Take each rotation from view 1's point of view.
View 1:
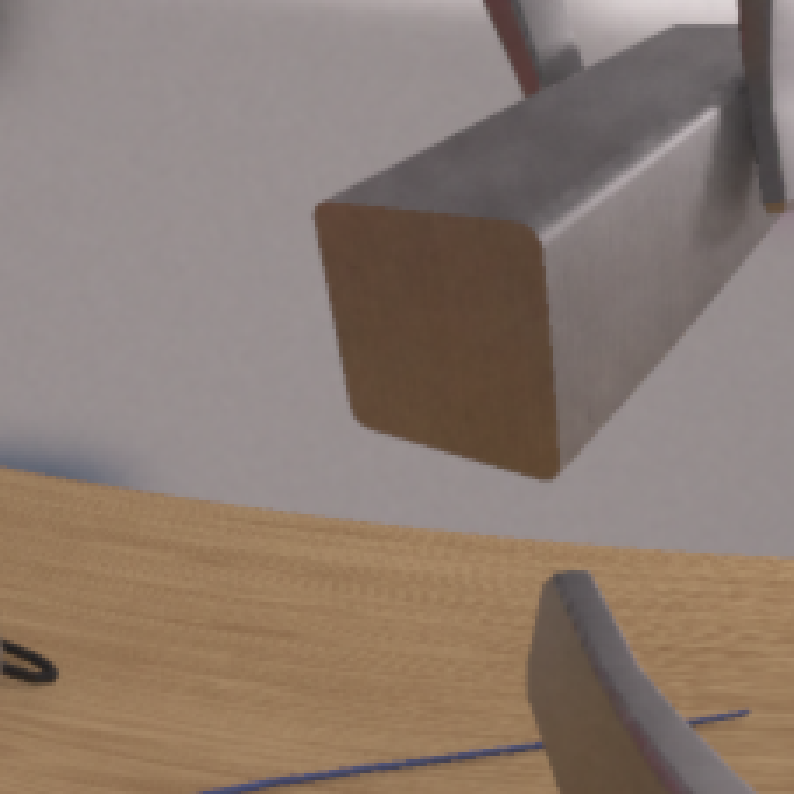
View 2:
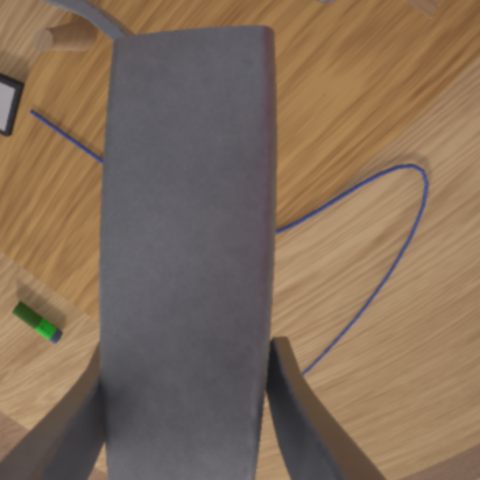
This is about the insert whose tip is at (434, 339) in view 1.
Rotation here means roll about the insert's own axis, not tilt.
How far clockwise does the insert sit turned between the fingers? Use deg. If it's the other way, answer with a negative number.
+12

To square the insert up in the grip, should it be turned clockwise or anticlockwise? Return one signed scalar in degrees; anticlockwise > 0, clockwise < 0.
+12

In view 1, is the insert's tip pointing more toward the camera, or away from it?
toward
